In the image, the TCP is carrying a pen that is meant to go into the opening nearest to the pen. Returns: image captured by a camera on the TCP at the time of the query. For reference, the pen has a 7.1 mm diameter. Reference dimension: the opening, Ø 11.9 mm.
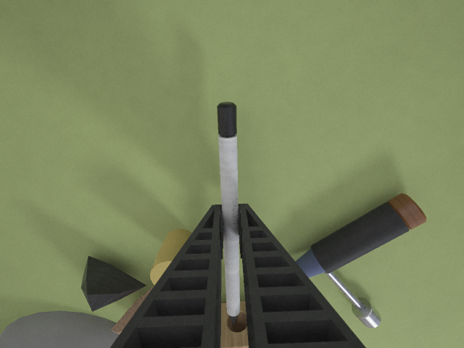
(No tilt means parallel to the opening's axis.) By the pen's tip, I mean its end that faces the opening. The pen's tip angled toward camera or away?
toward
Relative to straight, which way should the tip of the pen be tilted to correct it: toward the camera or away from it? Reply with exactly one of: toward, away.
away
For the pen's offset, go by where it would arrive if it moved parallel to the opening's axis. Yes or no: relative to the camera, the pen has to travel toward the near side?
No
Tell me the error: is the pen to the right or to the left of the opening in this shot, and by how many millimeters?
To the left, 2 millimeters
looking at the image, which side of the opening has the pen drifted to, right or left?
left
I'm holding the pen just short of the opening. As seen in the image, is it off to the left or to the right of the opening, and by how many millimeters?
To the left, 2 mm
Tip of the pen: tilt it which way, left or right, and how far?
6.1° to the right
